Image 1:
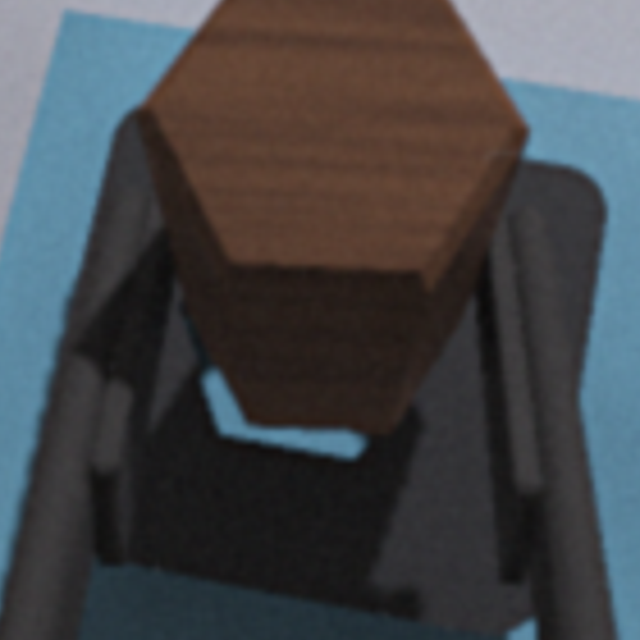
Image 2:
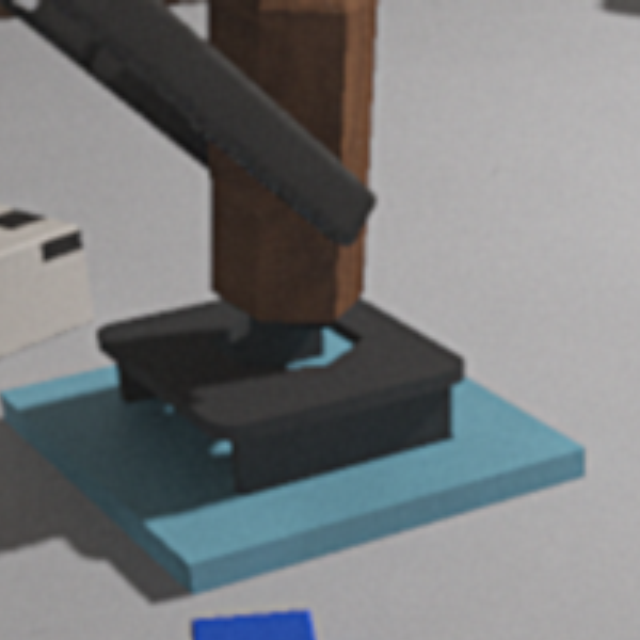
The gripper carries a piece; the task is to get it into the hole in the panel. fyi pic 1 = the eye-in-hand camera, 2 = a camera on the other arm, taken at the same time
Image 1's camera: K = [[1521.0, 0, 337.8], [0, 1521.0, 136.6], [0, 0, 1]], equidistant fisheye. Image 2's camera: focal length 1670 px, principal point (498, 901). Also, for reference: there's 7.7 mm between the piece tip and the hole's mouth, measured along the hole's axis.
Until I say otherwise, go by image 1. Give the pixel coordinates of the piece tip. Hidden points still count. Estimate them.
(323, 316)

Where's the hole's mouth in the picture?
(308, 329)

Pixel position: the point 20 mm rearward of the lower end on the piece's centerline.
(327, 249)

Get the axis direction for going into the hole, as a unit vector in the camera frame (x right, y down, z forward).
[0.06, 0.33, 0.94]

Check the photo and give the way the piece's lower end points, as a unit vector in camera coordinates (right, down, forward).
[-0.02, 0.38, 0.92]

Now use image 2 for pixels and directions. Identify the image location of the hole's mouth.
(285, 339)

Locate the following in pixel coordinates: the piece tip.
(287, 298)

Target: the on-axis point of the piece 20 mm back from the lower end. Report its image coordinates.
(290, 174)

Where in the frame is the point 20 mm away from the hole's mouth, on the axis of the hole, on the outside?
(276, 219)

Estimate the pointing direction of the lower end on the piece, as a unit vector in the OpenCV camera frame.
[-0.10, 0.75, 0.65]

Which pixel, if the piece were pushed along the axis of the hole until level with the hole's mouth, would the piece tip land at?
(291, 343)

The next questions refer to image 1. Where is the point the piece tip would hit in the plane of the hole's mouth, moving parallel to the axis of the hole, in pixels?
(329, 333)

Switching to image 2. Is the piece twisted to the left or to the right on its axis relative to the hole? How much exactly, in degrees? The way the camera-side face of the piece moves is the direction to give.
9° right

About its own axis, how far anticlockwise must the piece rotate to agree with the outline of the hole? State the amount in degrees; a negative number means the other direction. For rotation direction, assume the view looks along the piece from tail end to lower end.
-9

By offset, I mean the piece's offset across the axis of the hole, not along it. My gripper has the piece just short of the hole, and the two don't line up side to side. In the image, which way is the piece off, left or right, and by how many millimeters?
Right, 1 mm

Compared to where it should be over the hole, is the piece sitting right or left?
right

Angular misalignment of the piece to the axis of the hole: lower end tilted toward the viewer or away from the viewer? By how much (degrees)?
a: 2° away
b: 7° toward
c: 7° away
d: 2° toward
a

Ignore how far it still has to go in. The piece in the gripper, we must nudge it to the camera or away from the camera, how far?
Away from the camera, 2 mm.

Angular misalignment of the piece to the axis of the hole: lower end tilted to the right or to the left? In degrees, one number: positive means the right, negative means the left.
-5

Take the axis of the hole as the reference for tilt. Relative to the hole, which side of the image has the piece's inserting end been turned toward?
Left
